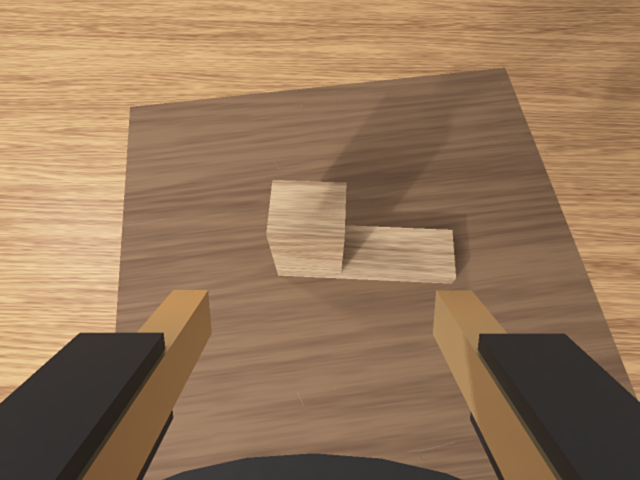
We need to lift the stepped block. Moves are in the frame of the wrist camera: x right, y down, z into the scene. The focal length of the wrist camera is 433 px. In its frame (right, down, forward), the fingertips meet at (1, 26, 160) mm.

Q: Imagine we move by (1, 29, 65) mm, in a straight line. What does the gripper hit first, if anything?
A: Nothing
